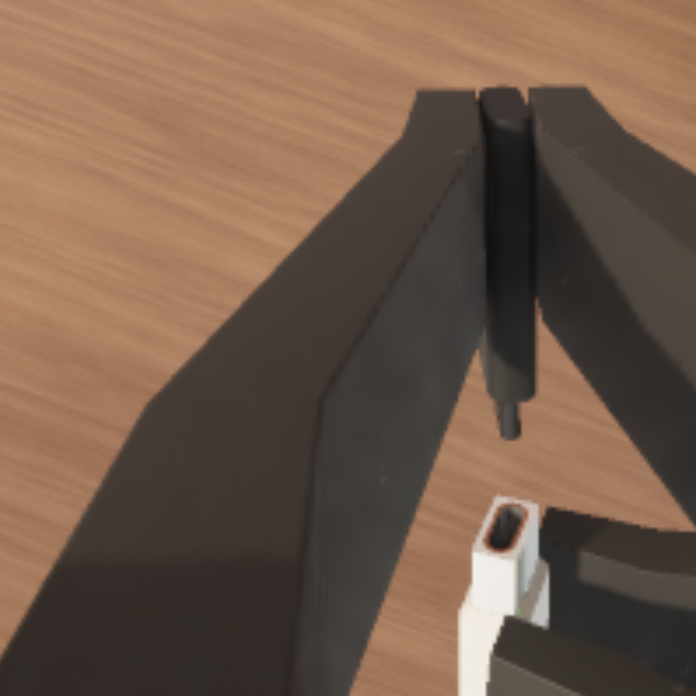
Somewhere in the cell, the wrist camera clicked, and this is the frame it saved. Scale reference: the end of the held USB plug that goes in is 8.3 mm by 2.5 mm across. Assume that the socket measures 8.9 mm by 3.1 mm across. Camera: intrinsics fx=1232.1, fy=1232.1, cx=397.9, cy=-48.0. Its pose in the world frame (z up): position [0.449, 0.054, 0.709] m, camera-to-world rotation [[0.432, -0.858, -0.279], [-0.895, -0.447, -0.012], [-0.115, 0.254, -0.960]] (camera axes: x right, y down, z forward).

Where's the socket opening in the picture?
(506, 527)
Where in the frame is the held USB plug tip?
(507, 422)
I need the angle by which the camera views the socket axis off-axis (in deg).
53°
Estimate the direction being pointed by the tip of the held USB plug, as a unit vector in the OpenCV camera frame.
[0.03, 0.98, 0.21]
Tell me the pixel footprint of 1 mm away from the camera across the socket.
5.2
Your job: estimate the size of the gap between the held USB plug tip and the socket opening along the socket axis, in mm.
15.1 mm
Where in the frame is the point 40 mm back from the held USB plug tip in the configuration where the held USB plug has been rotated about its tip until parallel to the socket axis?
(510, 122)
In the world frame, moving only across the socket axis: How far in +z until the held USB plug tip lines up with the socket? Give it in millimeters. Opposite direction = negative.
0.0
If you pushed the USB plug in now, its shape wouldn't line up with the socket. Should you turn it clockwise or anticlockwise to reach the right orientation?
Turn it clockwise.
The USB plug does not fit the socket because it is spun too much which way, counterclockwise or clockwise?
counterclockwise
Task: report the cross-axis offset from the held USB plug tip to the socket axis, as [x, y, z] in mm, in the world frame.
[0.0, 0.0, 0.0]
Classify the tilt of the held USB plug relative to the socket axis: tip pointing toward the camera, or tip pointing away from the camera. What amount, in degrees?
0°
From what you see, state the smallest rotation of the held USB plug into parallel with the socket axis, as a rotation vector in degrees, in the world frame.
[0, 0, -1]
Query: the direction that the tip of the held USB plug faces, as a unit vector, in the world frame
[-0.88, -0.46, 0.05]
